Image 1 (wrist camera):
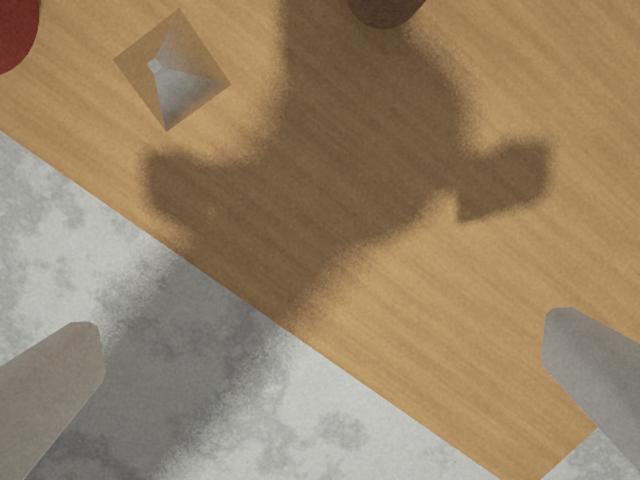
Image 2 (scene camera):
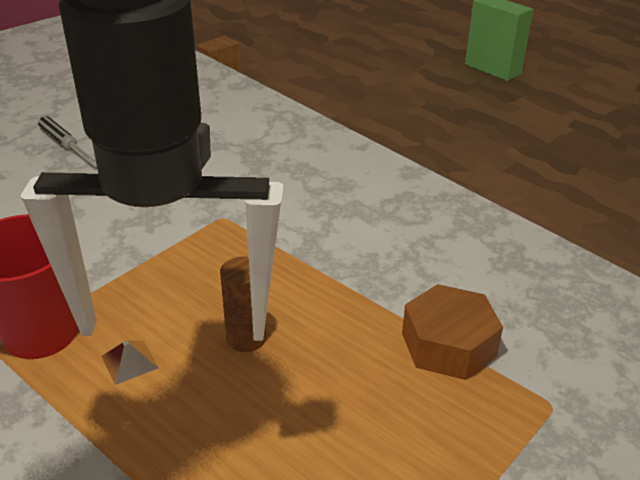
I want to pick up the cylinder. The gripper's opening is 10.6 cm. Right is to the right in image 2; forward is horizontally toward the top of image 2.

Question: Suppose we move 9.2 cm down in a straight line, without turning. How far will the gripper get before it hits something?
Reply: All the way
